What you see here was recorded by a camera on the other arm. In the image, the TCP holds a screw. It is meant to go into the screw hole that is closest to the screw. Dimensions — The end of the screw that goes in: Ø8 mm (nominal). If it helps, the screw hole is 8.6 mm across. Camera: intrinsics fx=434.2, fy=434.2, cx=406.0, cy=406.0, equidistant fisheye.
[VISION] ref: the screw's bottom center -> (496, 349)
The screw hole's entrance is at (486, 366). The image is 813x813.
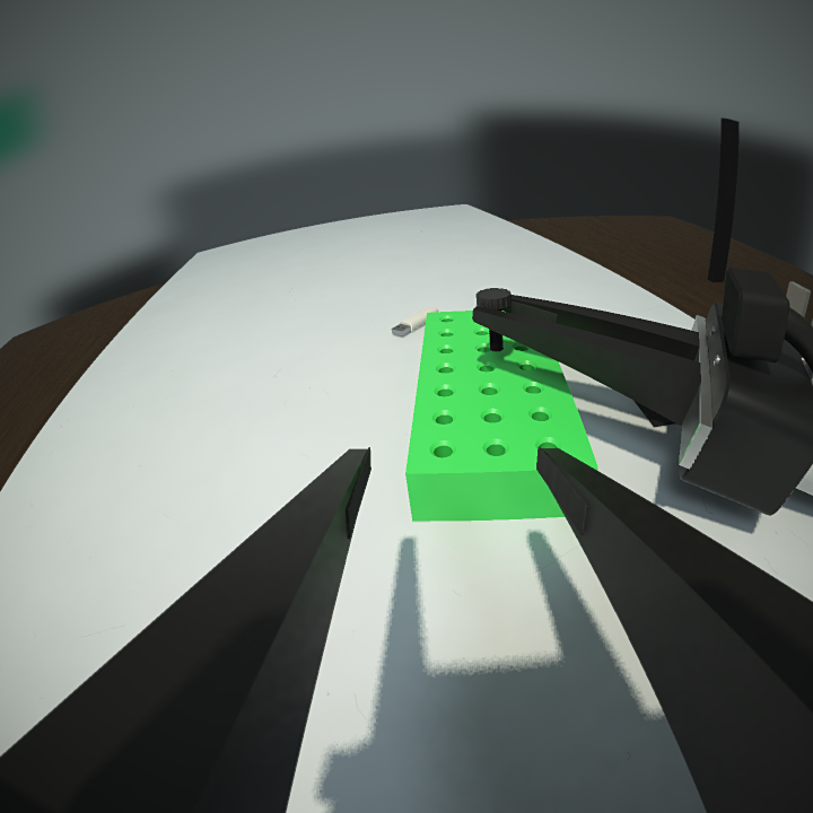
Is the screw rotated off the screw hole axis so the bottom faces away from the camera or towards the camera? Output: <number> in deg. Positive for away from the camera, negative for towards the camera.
-1.5

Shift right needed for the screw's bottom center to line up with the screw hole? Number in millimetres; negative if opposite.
-5.9

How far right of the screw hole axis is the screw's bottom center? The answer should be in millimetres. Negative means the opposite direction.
5.9

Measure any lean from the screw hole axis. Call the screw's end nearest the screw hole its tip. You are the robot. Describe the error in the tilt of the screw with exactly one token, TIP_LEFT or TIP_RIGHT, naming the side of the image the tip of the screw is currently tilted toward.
TIP_RIGHT

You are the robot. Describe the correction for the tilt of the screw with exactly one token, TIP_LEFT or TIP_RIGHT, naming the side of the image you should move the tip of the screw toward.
TIP_LEFT

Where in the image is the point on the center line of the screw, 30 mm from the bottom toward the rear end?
(493, 300)

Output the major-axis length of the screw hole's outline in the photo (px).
15 px

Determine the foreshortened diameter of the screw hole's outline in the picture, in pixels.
7 px

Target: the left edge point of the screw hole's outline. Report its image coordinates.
(479, 366)

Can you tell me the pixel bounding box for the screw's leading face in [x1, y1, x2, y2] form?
[490, 346, 503, 352]

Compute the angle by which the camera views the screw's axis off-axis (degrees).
63.8°

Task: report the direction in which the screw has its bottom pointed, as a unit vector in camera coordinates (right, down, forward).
[0.14, 0.83, 0.54]

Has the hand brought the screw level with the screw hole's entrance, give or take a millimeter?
no

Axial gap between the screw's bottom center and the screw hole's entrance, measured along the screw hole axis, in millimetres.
11.4 mm

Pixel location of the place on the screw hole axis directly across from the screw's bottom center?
(486, 349)

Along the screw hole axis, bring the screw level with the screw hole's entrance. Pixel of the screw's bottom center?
(496, 366)
